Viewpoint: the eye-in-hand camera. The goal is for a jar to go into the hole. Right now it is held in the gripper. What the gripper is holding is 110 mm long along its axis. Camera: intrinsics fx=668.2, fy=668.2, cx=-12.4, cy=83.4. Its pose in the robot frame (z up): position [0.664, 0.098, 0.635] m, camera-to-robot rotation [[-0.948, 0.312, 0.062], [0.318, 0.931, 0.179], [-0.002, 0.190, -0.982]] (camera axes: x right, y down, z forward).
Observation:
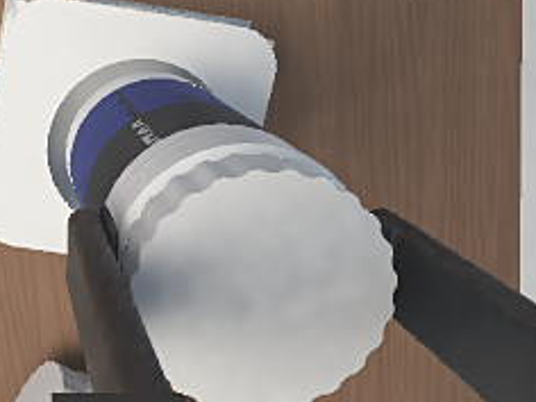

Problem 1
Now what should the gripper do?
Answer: It's lined up and straight, so push it straight in.
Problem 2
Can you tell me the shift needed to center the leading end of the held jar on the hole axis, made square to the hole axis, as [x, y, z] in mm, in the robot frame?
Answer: [2.5, -0.9, 0.0]
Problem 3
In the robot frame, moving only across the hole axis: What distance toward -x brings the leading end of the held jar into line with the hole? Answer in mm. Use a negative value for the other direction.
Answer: -2.5
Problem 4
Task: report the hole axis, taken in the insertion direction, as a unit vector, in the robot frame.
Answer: [0.00, 0.00, -1.00]
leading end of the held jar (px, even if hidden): [146, 150]
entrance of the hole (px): [138, 148]
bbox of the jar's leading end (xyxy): [70, 76, 221, 221]
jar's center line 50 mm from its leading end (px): [184, 197]
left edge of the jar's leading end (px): [70, 150]
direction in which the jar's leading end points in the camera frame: [0.00, -0.19, 0.98]
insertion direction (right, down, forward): [0.00, -0.19, 0.98]
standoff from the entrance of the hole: 2.2 mm
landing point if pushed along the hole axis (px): [144, 148]
